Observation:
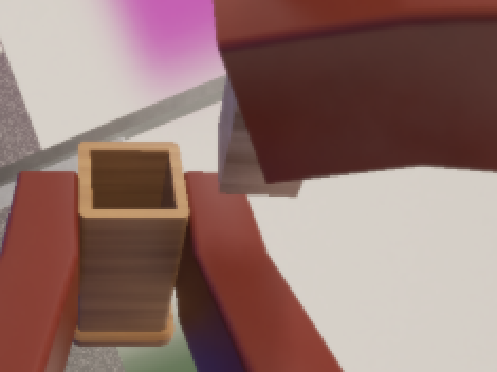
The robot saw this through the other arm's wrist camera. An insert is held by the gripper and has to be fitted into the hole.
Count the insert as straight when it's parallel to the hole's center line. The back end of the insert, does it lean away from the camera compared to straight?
No

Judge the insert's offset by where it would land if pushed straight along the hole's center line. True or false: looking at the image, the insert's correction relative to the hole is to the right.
False

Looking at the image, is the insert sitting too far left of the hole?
No

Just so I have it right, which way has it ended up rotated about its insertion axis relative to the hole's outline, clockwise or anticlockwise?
Clockwise

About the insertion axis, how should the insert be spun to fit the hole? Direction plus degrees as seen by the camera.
CCW 5.9°
